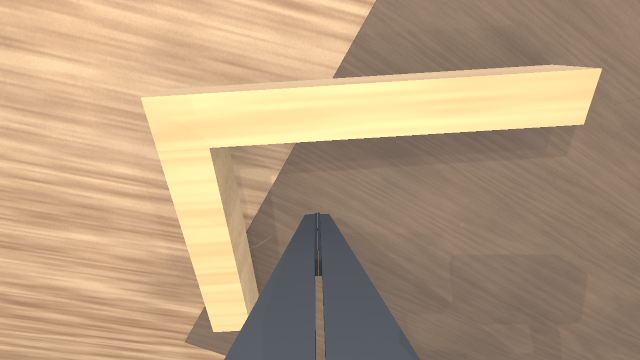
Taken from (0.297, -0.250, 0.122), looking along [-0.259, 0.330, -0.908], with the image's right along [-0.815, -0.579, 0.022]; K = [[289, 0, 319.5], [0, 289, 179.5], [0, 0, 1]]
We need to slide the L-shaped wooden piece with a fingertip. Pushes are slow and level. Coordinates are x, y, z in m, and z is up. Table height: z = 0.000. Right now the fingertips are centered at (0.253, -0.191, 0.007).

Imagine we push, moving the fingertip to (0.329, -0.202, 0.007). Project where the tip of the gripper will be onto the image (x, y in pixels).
(173, 104)

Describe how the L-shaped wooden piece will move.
It slides, and turns clockwise by about 15° (seen from above).
